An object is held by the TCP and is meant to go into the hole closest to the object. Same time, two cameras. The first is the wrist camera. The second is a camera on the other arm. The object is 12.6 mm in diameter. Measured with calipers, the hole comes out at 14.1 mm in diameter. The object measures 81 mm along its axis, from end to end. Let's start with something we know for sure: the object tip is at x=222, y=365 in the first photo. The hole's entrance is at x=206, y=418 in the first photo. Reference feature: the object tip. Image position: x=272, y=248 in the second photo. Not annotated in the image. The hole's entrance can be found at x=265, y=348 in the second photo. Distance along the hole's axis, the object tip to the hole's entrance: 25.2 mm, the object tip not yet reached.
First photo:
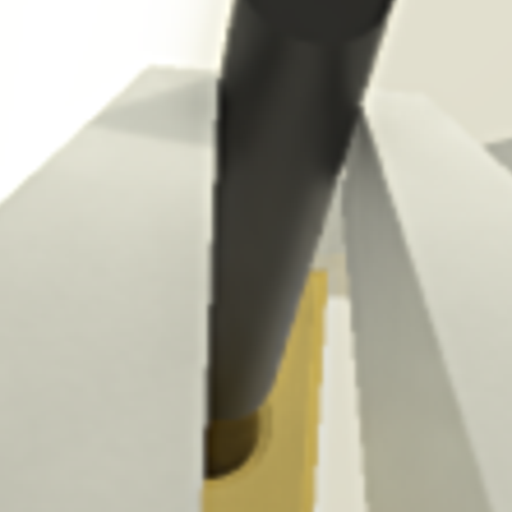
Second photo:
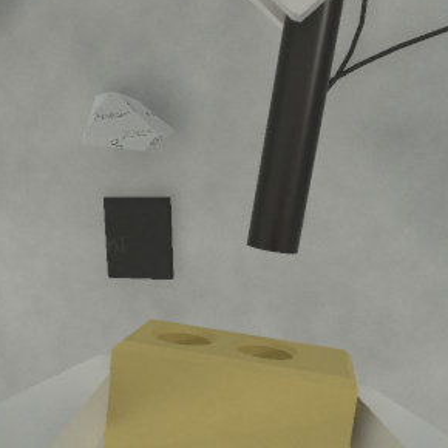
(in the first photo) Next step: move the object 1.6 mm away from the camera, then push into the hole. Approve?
No. Swing the object's rear end 3° toward the camera, pivoting on its tip. Then make that move, and push it straight in.
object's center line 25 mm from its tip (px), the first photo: x=244, y=273
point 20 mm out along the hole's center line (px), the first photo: x=218, y=365
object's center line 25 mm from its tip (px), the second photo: x=290, y=145
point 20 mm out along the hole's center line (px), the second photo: x=276, y=270
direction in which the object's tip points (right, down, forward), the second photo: [-0.16, 0.97, 0.16]
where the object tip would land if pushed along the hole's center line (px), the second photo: x=258, y=347
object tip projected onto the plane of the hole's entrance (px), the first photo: x=207, y=432
